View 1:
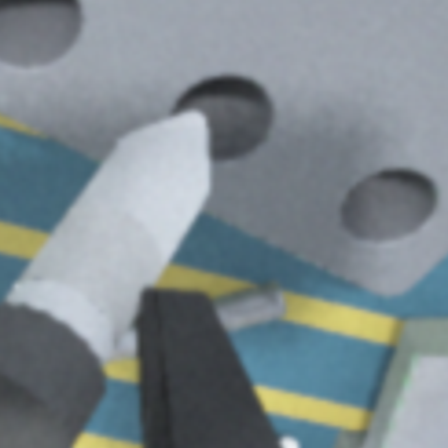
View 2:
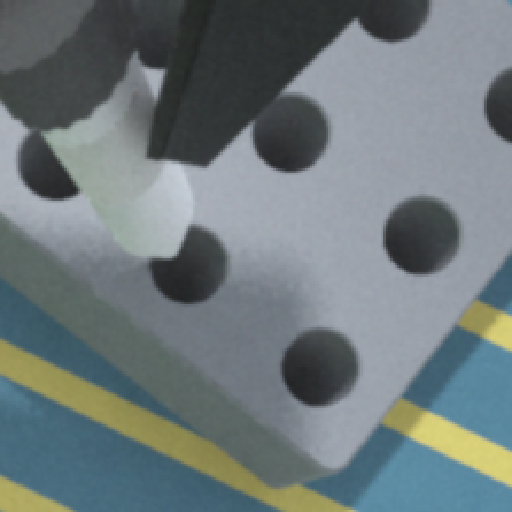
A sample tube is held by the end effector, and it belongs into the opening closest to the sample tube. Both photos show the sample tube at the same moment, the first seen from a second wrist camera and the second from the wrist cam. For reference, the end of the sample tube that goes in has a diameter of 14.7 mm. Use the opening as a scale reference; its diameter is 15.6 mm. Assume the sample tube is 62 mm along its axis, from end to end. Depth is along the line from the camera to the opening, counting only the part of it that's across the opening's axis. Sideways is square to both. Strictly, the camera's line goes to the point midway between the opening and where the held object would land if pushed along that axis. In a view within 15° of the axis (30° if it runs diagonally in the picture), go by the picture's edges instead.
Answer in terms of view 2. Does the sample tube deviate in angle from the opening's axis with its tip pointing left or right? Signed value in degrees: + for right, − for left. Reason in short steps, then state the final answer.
Tip at (170, 248)
50 mm back along its center line: (71, 63)
If it were straight, that would be at (262, 30)
The difference has a component of 166.2 px left
At about 8.33 px/mm, that's 166.2 / 8.33 = 20.0 mm
Its rear end leans asin(20.0 / 50) = 24° that way, so its tip points right
Answer: 24

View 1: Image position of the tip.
(194, 121)

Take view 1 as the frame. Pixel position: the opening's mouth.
(221, 122)

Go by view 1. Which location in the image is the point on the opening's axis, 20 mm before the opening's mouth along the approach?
(236, 202)

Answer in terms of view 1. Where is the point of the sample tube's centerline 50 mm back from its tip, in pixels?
(44, 348)

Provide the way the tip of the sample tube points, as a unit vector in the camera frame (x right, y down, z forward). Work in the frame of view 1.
[0.45, -0.69, 0.57]

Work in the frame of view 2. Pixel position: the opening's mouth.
(188, 264)

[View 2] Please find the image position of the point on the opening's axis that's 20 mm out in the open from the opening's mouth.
(217, 207)

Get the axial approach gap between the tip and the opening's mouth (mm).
2.1 mm

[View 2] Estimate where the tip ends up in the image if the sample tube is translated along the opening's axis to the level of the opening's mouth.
(168, 253)

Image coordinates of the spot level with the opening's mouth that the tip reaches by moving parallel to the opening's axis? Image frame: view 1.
(193, 113)
